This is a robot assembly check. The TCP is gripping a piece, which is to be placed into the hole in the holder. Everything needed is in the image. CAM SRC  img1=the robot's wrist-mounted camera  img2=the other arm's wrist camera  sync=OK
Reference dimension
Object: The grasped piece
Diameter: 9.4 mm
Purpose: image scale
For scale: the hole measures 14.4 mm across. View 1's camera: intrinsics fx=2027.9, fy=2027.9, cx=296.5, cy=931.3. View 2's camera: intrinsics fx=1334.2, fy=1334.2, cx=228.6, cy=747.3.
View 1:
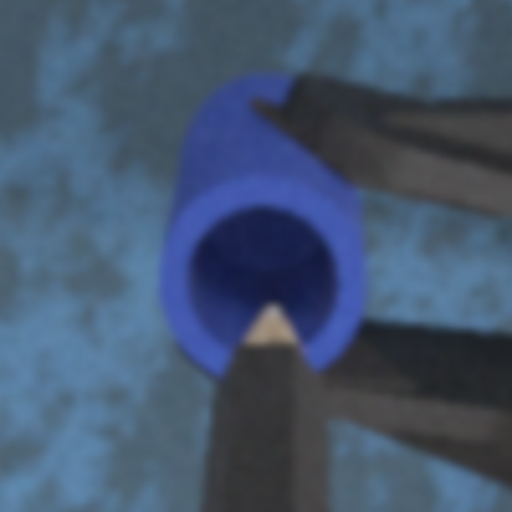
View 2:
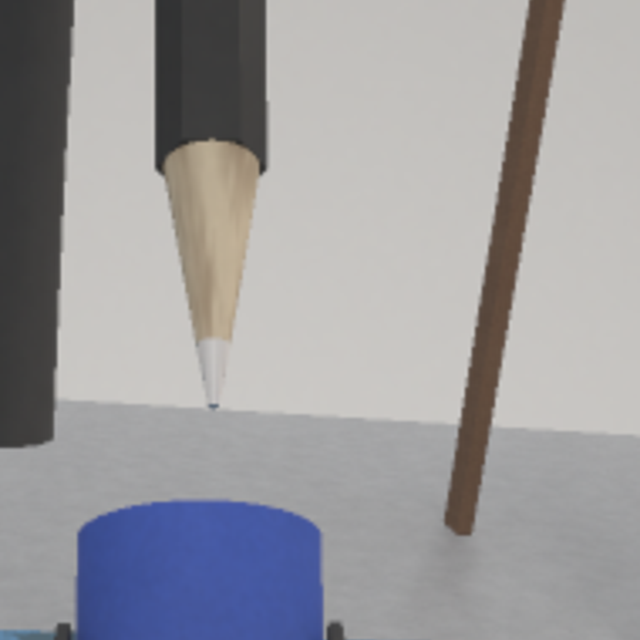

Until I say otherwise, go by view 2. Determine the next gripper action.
It's lined up and straight, so slide it straight in.
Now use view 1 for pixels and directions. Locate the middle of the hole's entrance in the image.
[262, 283]
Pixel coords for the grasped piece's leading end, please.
[272, 311]
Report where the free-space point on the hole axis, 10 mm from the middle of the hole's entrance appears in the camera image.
[261, 317]
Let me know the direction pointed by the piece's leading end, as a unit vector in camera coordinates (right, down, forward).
[0.00, -0.56, 0.83]
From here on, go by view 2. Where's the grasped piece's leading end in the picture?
[213, 406]
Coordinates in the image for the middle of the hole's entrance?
[199, 540]
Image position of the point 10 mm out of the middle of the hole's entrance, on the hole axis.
[198, 421]
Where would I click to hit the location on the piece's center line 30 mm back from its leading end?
[210, 68]
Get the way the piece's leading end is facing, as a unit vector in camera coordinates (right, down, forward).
[0.01, 0.99, -0.15]
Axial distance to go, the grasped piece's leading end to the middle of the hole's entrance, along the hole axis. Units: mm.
11 mm
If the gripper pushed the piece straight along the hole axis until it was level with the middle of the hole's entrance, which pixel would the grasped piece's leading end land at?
[214, 538]
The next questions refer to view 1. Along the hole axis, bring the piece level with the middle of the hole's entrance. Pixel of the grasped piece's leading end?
[273, 274]
